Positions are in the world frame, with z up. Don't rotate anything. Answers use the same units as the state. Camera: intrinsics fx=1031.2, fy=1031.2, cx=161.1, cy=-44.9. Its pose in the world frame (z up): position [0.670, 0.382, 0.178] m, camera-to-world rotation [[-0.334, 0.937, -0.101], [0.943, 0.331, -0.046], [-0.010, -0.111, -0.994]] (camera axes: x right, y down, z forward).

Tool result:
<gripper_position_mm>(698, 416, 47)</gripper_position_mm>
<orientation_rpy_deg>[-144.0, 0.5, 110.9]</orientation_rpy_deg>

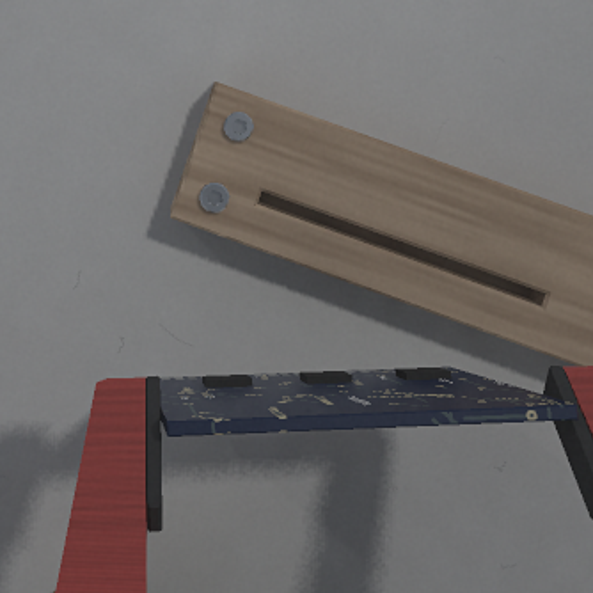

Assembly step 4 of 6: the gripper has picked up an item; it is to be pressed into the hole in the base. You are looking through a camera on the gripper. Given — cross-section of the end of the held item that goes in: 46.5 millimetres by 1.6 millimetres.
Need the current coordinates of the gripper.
(698, 416, 47)

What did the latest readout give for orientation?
[-144.0, 0.5, 110.9]

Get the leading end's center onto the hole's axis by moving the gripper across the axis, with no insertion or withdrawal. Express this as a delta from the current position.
(-23, 9, 0)
